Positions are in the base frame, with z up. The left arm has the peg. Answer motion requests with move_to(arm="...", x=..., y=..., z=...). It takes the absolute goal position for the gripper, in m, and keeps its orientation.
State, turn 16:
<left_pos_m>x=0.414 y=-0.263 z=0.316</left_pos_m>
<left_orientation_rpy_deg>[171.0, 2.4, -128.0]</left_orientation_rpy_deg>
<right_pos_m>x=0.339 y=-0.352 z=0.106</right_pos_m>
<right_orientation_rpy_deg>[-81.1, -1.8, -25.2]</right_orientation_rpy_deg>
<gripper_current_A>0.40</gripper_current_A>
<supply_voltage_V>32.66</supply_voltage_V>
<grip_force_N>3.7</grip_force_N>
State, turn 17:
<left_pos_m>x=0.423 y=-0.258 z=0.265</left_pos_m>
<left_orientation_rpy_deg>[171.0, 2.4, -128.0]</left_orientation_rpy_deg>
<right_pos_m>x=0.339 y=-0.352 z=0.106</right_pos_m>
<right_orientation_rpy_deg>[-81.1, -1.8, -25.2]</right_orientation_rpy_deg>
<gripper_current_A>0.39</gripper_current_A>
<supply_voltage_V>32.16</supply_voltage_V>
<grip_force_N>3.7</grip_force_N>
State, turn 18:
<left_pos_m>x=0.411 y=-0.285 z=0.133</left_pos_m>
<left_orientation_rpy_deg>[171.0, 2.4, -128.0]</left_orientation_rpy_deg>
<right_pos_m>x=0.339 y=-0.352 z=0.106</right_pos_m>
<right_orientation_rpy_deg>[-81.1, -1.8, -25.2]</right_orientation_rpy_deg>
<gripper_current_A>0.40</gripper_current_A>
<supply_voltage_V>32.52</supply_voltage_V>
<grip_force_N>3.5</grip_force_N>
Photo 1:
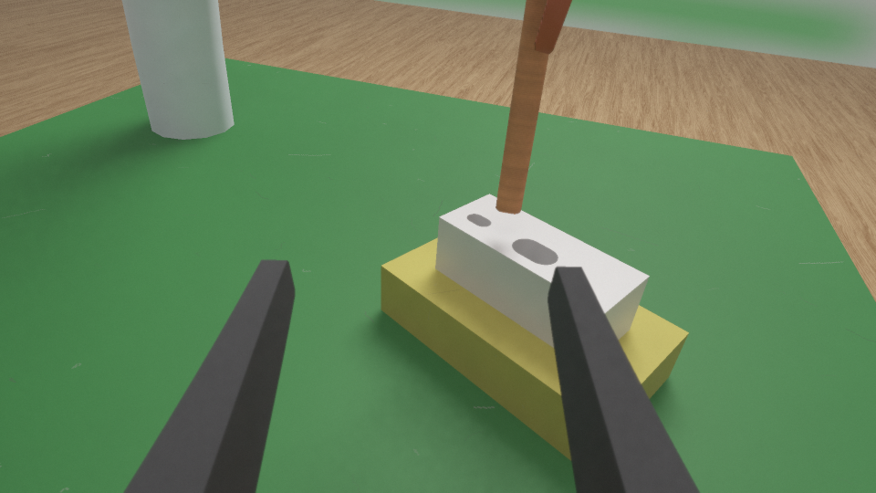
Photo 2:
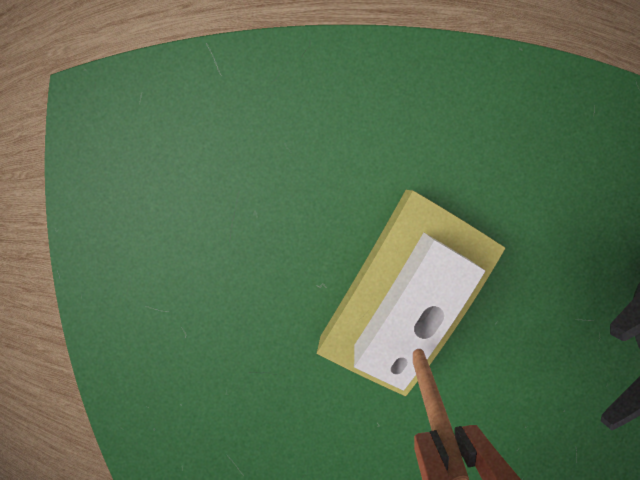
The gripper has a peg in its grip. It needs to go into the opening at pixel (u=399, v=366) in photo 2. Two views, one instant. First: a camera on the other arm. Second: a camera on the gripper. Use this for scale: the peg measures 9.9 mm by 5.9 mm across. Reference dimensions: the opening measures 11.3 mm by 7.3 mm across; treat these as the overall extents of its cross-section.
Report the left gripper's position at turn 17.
x=0.423 y=-0.258 z=0.265
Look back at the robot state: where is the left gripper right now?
x=0.411 y=-0.285 z=0.133
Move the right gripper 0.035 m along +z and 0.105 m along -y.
move_to(arm="right", x=0.339, y=-0.457, z=0.141)
